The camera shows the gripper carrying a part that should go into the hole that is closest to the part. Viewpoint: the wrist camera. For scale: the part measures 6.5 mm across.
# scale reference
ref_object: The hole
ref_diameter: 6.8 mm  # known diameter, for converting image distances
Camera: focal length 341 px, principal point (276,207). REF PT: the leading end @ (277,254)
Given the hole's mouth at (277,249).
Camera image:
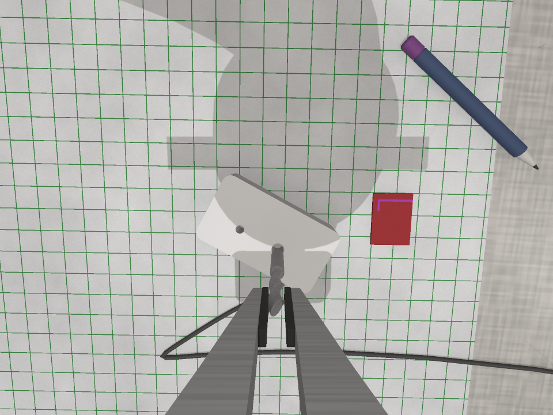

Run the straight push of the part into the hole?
Yes. It's lined up and straight, so slide it straight in.
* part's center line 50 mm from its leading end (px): (276,291)
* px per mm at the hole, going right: 1.8
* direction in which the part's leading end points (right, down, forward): [0.01, -0.15, 0.99]
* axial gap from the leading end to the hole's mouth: 10.4 mm
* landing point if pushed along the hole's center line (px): (277,249)
